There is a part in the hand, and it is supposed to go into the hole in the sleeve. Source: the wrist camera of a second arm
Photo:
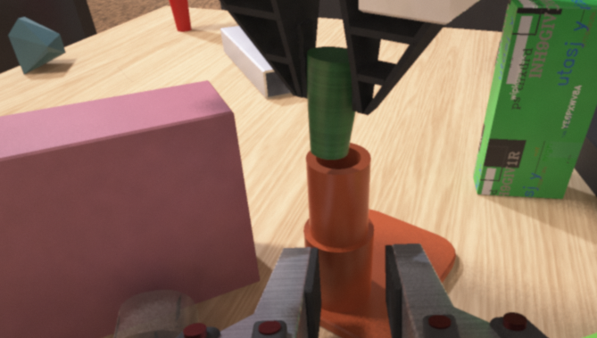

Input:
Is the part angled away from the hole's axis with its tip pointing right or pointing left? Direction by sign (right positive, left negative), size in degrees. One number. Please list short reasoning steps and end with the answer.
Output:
Tip at (329, 150)
20 mm back along its center line: (333, 77)
If it were straight, that would be at (327, 78)
The difference has a component of 6.1 px right
At about 4.08 px/mm, that's 6.1 / 4.08 = 1.5 mm
Its rear end leans asin(1.5 / 20) = 4° that way, so its tip points left
Answer: -4
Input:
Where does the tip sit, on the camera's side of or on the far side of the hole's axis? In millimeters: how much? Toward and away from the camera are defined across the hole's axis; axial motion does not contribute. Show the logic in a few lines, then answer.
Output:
Tip at (329, 150), hole at (338, 157)
Gap along the axis ≈ 5.7 mm
Pushed straight in, it lands at (329, 168)
Its miss has a component of 11.0 px towards the camera
Scale that way ≈ 1.83 px/mm
Offset = 11.0 / 1.83 = 6.0 mm
Answer: 6.0 mm to the camera's side
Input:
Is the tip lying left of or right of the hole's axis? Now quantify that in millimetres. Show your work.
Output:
Tip at (329, 150), hole at (338, 157)
Gap along the axis ≈ 5.7 mm
Pushed straight in, it lands at (329, 168)
Its miss has a component of 9.0 px left
Scale that way ≈ 3.52 px/mm
Offset = 9.0 / 3.52 = 2.6 mm
Answer: 2.6 mm left
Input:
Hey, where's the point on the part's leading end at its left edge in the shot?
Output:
(310, 149)
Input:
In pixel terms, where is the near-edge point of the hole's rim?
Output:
(338, 169)
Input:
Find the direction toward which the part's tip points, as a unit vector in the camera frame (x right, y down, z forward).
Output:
[-0.08, 0.82, 0.57]
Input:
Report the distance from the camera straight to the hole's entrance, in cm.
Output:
13.2 cm
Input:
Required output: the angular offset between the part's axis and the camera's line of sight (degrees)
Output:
63
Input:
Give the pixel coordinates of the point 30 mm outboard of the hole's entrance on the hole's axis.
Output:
(337, 53)
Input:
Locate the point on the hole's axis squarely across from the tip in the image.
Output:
(338, 139)
